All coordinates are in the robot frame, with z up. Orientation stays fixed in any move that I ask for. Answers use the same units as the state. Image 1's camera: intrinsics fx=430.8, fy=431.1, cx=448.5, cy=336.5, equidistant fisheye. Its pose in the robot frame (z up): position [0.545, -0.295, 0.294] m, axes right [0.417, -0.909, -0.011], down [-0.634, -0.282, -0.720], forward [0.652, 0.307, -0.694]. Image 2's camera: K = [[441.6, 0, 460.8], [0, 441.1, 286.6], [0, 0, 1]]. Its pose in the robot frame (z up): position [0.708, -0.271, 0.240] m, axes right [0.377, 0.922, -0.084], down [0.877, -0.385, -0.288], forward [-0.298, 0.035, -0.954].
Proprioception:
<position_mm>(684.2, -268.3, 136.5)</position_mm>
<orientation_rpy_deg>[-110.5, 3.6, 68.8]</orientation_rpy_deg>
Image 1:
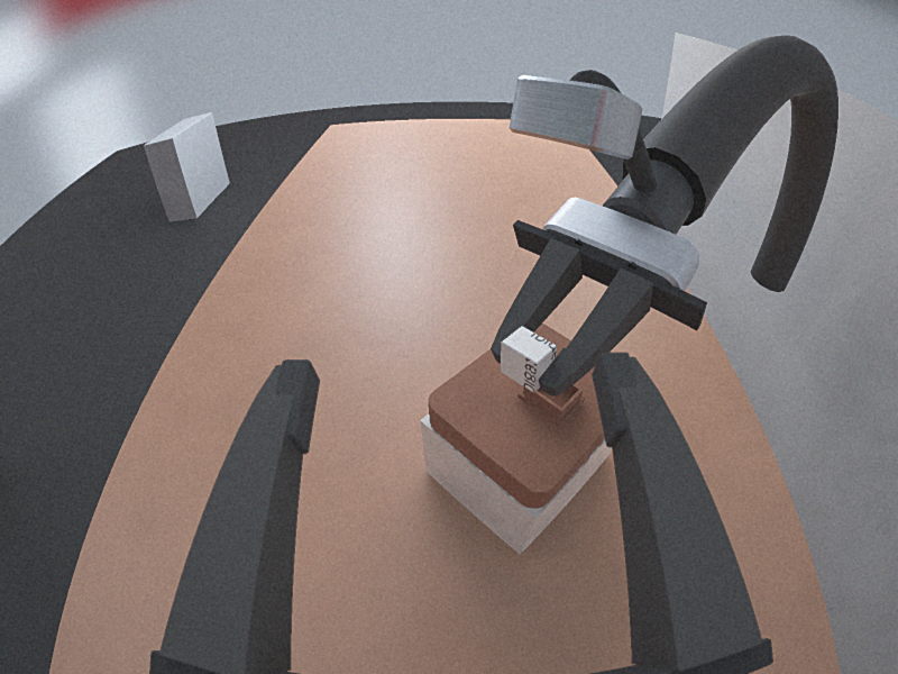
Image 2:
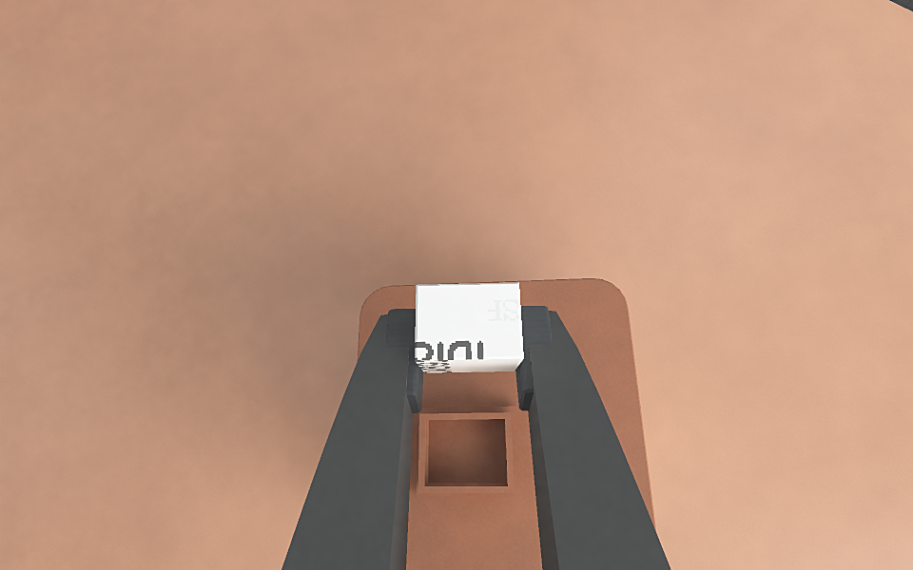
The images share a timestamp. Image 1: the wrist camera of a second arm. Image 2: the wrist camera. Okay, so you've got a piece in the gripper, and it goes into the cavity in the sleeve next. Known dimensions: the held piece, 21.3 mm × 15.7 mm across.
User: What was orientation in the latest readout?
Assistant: [-110.5, 3.6, 68.8]

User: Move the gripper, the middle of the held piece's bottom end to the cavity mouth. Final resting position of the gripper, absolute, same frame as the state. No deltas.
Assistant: (708.7, -281.9, 105.0)

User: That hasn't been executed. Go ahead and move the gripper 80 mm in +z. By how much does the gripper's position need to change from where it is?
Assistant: (0.0, 0.0, 80.0)
